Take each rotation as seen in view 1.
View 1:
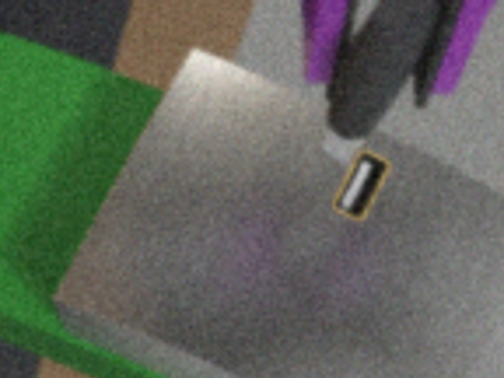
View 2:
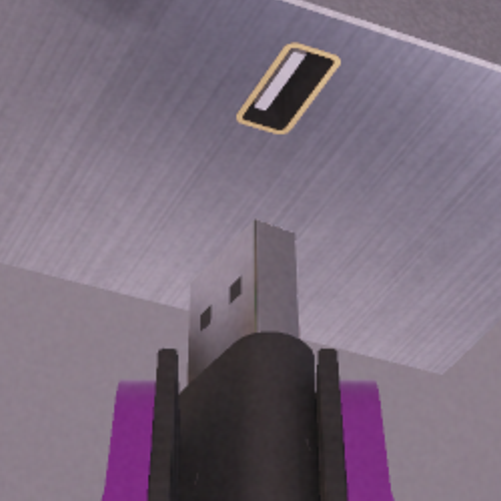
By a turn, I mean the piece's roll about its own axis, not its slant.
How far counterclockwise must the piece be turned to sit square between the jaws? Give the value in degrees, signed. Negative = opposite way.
31
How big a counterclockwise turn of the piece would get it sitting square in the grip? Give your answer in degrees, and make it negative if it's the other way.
31
